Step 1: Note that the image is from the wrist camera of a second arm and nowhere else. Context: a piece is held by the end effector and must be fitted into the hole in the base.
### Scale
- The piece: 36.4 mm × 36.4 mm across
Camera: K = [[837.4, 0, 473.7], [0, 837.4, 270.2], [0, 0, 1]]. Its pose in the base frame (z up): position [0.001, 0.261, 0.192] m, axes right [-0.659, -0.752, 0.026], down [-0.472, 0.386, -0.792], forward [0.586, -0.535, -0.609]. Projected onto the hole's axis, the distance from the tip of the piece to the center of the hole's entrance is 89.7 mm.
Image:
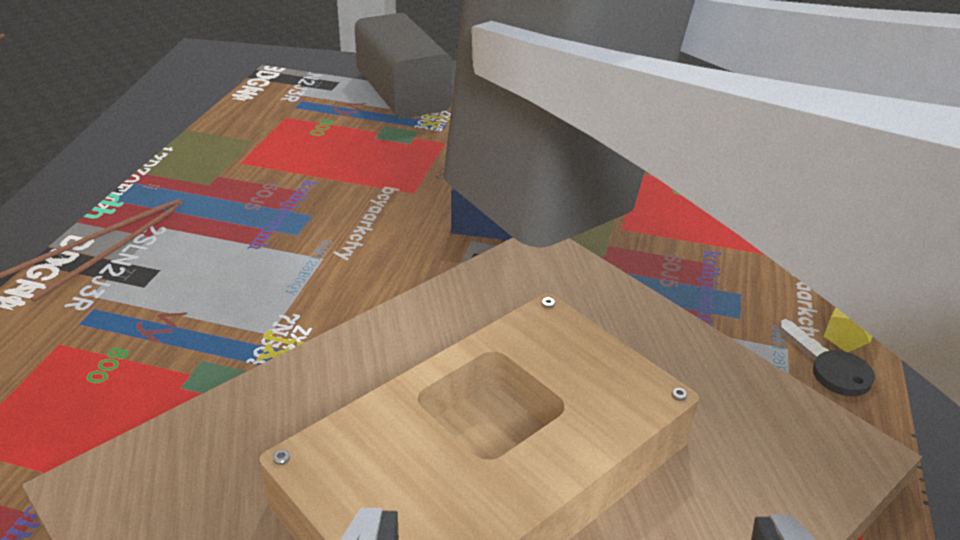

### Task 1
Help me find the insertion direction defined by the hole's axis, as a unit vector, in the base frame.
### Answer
[0.00, 0.00, -1.00]
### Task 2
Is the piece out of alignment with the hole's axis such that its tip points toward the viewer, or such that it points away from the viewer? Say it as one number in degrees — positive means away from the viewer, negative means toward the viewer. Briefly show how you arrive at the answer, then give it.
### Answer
If it were straight, the piece would be seen about 58° from end-on
It's seen about 57° from end-on
Its back end leans 58 - 57 = 1° toward the viewer, so its tip points away from the viewer
Final answer: 1
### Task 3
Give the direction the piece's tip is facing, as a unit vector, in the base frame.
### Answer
[0.08, 0.05, -1.00]
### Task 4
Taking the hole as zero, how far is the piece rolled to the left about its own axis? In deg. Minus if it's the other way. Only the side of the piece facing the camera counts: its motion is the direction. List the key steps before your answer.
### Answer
Across its tip, its midline runs from [491, 153] to [591, 228]
Matched to the hole, that would run from [489, 154] to [594, 227]
So it's rolled about 3° to the left
Final answer: 3
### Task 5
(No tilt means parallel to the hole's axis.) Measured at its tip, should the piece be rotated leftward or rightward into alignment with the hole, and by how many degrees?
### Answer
Rightward, 5°
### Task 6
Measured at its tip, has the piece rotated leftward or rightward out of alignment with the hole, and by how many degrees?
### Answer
Leftward, 5°
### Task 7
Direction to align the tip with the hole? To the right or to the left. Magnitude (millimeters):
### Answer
Left, 9.1 mm
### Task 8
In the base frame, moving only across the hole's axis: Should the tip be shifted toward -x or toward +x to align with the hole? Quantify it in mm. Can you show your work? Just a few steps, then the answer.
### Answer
Move to the right ≈ -9.1 mm, along [-0.72, -0.70, 0.00]
Move away from the viewer ≈ 14.4 mm, along [0.70, -0.72, 0.00]
x: -9.1 × -0.72 + 14.4 × 0.7 = 16.6 mm
Final answer: +x, 16.6 mm
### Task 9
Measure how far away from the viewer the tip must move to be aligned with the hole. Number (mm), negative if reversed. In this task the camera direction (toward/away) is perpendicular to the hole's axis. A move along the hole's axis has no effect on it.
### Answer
14.4
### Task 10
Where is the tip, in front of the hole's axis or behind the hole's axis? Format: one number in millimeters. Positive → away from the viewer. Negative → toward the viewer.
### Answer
-14.4
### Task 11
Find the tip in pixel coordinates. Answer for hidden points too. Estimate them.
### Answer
[539, 189]
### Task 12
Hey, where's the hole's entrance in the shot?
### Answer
[491, 401]
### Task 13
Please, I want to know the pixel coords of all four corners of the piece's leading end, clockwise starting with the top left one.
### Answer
[433, 172], [544, 136], [644, 206], [532, 253]
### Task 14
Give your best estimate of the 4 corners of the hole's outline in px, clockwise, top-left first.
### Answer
[410, 396], [494, 346], [572, 407], [486, 466]
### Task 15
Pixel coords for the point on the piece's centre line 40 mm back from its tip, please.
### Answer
[570, 32]
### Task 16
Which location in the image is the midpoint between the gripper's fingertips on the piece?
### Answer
[553, 22]
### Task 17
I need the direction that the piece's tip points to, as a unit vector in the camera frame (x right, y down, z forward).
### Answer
[-0.12, 0.77, 0.63]
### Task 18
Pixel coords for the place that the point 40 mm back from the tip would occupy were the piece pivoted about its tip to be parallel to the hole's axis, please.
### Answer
[552, 28]
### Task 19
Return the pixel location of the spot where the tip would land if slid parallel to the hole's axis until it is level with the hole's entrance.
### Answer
[517, 438]
